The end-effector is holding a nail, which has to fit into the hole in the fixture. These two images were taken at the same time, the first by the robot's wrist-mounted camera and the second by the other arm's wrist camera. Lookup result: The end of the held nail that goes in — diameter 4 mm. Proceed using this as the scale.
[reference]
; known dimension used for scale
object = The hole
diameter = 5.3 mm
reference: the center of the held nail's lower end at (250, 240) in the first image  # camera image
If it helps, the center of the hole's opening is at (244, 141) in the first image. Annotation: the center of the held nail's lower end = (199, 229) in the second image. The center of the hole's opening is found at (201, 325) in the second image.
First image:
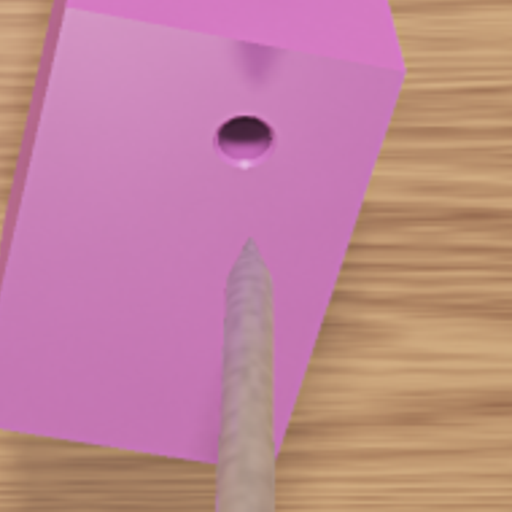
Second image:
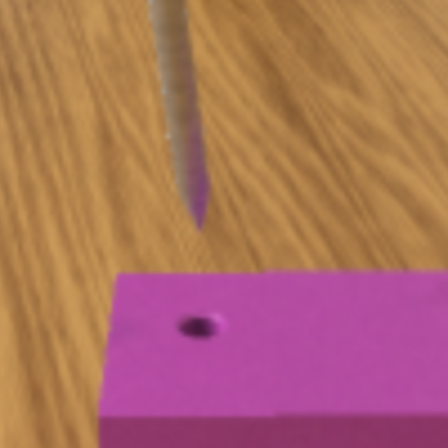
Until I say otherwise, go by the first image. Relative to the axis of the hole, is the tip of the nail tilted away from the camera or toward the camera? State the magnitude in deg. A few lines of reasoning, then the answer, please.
Tip at (250, 240)
20 mm back along its center line: (247, 404)
If it were straight, that would be at (263, 428)
The difference has a component of 23.4 px toward the camera
At about 9.96 px/mm, that's 23.4 / 9.96 = 2.3 mm
Its back end leans asin(2.3 / 20) = 7° that way, so its tip points away from the camera
Answer: away, 7°
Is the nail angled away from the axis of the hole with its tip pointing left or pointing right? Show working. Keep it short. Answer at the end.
Tip at (250, 240)
20 mm back along its center line: (247, 404)
If it were straight, that would be at (263, 428)
The difference has a component of 14.7 px left
At about 13.2 px/mm, that's 14.7 / 13.2 = 1.1 mm
Its back end leans asin(1.1 / 20) = 3° that way, so its tip points right
Answer: right
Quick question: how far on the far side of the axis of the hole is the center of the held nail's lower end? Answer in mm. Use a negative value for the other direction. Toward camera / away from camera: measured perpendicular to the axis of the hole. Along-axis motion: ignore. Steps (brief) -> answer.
The first image: tip at (250, 240), hole at (244, 141)
The second image: tip at (199, 229), hole at (201, 325)
Let g be the gap along the axis, d the offset away from the first image's camera, and s the offset to the right in the first image
s ≈ -0.1 mm
In the first image it looks 8.4 mm out along the axis: 0.62 g + 0.79 d = 8.4
In the second image it looks 0.1 mm across the axis (right is positive): 0.97 d - 0.26 s = 0.1
Solving: g = 13.5 mm, d = 0.1 mm
Answer: 0.1
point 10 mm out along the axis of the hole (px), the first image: (249, 212)
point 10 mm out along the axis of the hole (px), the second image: (199, 254)
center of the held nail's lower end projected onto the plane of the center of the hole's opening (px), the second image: (202, 325)
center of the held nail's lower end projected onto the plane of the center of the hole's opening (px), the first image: (243, 142)
